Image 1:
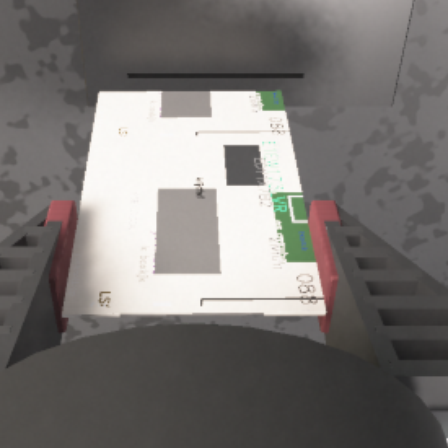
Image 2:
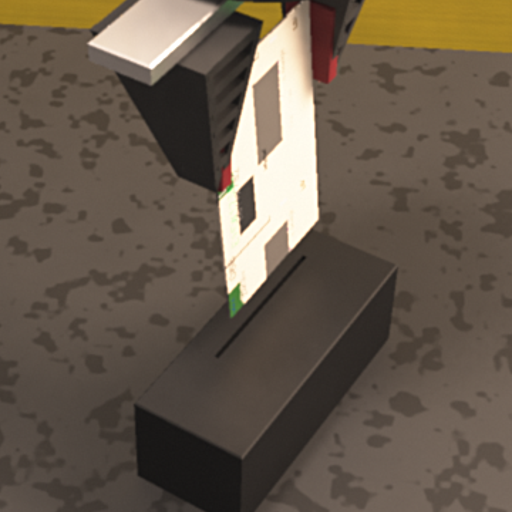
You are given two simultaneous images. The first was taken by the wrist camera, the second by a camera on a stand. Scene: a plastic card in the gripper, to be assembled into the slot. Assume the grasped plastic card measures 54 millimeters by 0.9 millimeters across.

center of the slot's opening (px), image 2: [262, 305]
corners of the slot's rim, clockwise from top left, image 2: [301, 256], [305, 258], [219, 356], [215, 354]
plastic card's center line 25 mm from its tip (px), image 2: [270, 207]
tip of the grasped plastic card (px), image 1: [190, 92]
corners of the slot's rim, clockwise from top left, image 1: [129, 73], [301, 73], [301, 78], [130, 78]
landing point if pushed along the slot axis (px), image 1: [190, 77]
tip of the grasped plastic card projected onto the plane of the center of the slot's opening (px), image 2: [273, 290]
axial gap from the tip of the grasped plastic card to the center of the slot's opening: 10.5 mm
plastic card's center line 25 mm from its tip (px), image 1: [191, 141]
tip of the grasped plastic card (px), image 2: [274, 267]
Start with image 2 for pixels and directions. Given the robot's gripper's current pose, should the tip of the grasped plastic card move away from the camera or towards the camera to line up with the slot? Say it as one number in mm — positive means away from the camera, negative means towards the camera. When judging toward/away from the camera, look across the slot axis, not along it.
-7.0
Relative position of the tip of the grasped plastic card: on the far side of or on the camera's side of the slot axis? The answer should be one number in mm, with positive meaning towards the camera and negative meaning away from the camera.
-7.0
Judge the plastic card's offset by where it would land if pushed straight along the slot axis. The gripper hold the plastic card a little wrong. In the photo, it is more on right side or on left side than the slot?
Right side
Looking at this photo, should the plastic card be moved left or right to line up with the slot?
It should be moved left.
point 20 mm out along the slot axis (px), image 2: [263, 260]
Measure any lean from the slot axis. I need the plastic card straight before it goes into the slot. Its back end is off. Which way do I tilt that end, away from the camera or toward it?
Toward the camera.
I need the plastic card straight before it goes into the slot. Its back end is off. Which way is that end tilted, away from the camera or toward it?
Away from the camera.
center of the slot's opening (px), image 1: [215, 76]
